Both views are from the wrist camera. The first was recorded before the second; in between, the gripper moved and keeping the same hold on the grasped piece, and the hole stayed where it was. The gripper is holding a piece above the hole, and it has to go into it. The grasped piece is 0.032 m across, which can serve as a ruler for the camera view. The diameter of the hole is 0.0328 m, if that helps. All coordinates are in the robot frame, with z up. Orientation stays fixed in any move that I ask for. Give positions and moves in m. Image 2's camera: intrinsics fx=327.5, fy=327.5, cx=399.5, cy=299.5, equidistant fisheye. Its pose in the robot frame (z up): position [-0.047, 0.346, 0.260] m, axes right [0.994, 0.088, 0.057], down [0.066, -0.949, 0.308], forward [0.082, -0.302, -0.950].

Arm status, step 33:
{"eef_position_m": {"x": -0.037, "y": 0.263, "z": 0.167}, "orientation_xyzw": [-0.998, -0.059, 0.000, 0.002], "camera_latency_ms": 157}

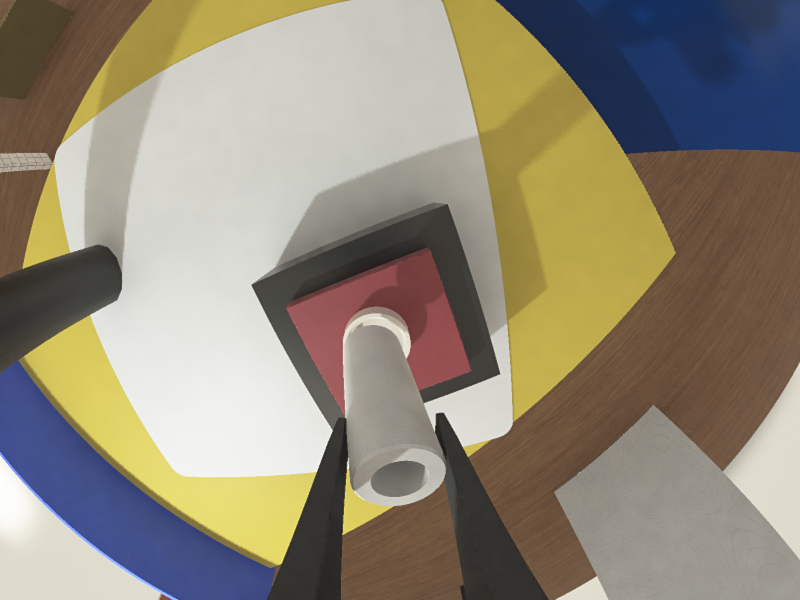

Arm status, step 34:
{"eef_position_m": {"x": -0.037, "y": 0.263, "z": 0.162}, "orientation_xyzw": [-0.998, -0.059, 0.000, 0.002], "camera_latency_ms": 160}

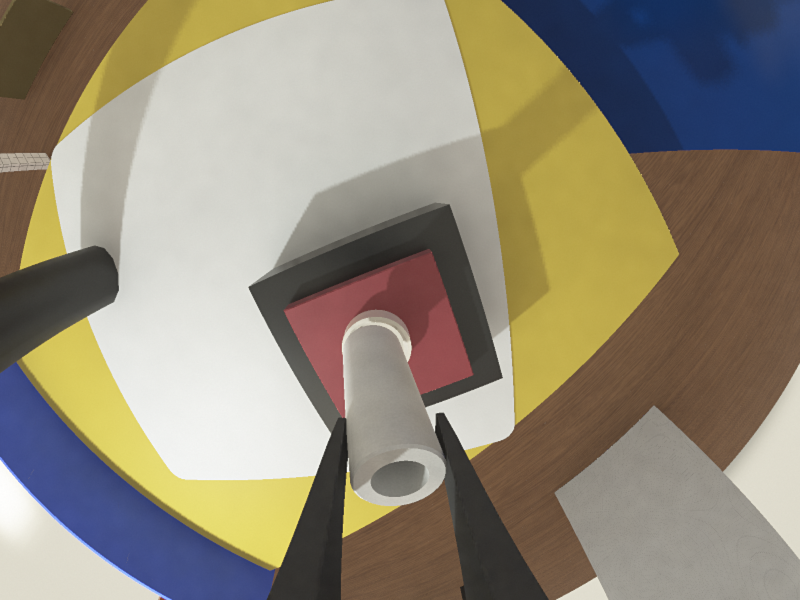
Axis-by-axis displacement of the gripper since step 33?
{"x": 0.000, "y": 0.000, "z": -0.005}

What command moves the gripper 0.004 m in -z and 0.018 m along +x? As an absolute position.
{"x": -0.019, "y": 0.263, "z": 0.158}
